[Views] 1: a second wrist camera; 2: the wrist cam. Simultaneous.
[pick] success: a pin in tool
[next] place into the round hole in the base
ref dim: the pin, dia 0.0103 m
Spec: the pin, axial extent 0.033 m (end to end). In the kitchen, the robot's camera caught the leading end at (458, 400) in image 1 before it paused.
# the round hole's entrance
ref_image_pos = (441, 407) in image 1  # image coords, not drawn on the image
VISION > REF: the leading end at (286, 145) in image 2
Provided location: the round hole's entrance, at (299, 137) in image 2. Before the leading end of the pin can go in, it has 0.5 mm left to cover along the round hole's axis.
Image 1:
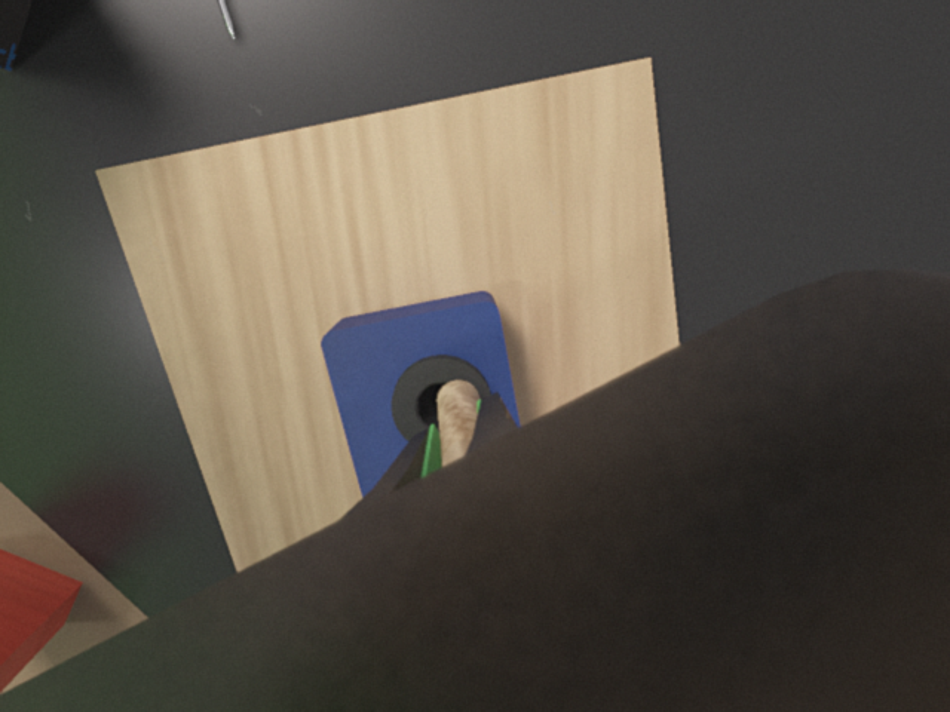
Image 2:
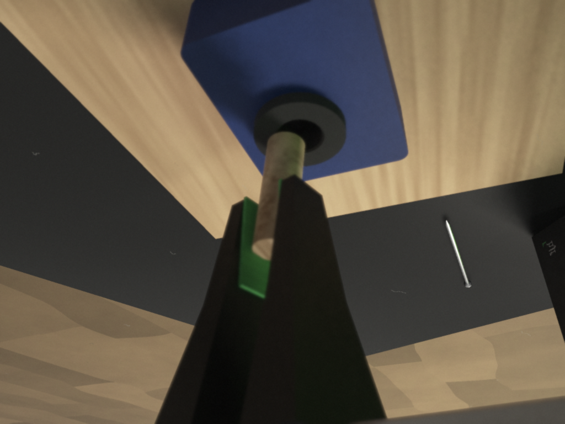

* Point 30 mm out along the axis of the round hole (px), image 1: (437, 460)
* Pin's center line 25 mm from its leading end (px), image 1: (466, 443)
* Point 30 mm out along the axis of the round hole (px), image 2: (299, 231)
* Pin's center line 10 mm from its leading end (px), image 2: (282, 173)
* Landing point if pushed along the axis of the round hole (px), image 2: (286, 143)
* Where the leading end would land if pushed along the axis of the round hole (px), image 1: (458, 399)

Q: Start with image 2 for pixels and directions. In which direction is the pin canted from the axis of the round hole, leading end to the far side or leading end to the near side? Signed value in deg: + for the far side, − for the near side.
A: 1

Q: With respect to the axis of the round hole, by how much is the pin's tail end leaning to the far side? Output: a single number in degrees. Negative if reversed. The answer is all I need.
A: -1

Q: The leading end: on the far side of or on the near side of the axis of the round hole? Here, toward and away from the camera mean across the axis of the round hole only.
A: Far side

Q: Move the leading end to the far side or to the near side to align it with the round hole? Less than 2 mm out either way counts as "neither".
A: Near side

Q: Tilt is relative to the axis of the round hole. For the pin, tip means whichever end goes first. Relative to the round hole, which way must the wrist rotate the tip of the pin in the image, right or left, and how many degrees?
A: Left, 4 degrees

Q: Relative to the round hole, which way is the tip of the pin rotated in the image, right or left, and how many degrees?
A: Right, 4 degrees
